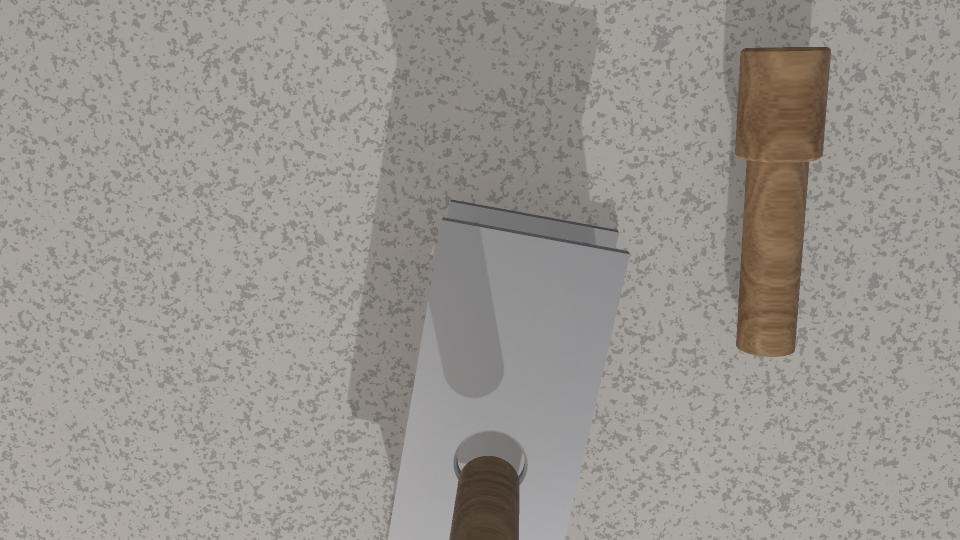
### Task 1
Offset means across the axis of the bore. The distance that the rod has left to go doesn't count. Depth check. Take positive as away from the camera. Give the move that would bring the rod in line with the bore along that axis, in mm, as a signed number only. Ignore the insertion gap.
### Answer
+1

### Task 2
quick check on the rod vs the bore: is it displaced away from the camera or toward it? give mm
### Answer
toward the camera, 1 mm

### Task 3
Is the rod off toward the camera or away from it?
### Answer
toward
